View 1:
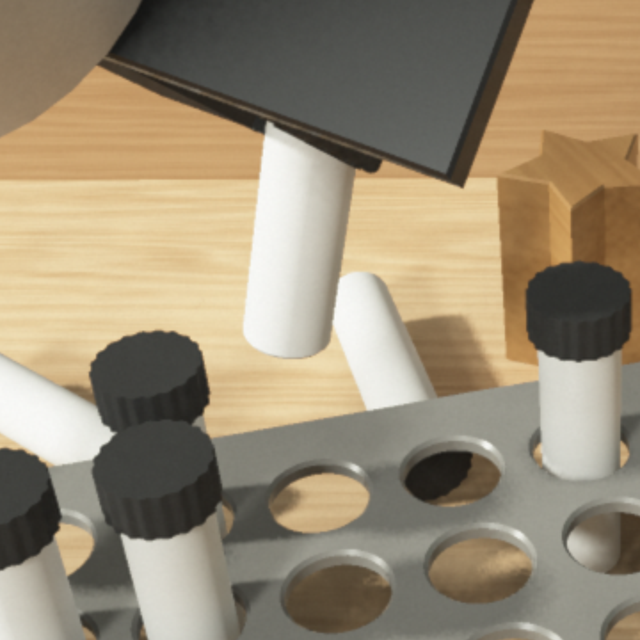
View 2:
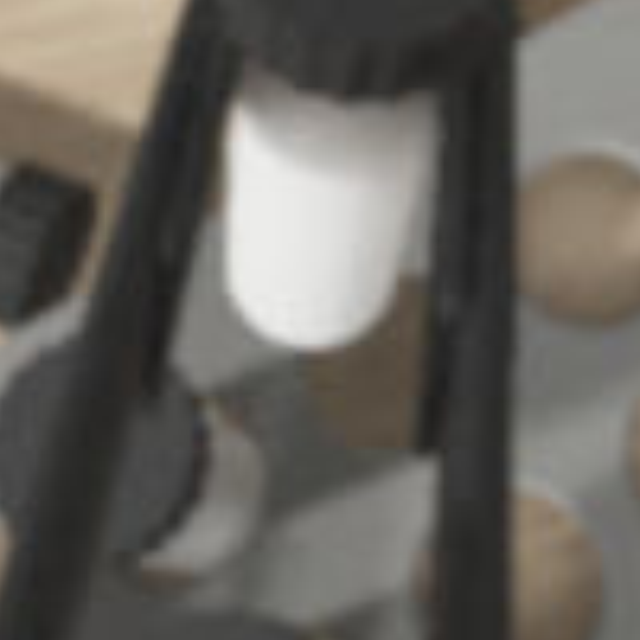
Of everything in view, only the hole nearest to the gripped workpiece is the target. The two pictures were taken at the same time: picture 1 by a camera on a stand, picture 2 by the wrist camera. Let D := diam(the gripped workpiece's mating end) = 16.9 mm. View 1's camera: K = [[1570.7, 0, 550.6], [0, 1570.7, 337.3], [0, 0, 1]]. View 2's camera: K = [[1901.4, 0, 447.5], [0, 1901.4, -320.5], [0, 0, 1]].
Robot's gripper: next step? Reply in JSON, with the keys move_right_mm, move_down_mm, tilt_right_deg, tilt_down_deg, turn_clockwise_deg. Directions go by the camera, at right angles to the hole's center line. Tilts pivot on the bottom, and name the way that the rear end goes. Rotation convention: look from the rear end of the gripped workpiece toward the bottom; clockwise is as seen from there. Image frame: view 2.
{"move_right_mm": 3.6, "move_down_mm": 3.5, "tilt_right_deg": -11, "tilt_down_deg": 8, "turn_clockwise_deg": 0}
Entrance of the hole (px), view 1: (319, 494)
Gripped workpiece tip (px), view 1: (286, 337)
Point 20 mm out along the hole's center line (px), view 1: (307, 420)
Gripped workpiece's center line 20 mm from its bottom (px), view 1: (298, 248)
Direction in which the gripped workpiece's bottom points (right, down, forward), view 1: [-0.20, 0.83, 0.52]
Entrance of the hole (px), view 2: (387, 355)
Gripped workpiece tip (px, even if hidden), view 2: (313, 262)
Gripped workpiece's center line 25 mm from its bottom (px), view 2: (328, 168)
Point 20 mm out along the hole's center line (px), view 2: (367, 327)
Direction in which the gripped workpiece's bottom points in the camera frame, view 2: [-0.11, 0.59, 0.80]
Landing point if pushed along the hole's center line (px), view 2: (358, 324)
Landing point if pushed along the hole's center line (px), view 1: (309, 480)

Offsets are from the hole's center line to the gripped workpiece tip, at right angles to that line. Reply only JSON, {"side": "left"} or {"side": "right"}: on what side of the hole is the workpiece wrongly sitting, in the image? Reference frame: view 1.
{"side": "left"}

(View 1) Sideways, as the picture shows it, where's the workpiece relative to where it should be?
Too far left
